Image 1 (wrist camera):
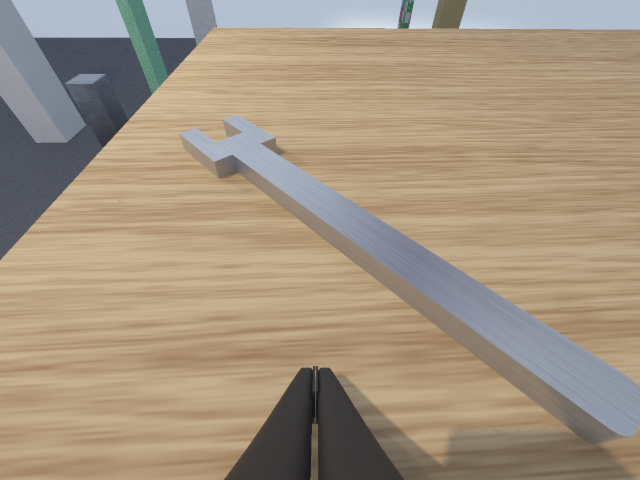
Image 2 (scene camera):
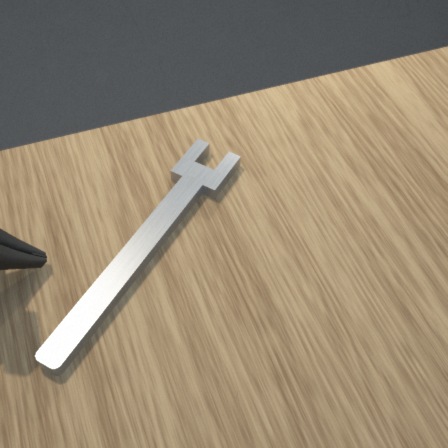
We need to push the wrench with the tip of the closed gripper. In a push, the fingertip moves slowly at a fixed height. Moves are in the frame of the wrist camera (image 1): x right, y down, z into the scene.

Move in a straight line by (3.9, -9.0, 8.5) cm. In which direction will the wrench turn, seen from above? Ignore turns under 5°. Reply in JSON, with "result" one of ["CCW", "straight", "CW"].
{"result": "CCW"}

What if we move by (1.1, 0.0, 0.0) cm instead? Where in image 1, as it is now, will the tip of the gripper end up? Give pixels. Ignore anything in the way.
(345, 380)
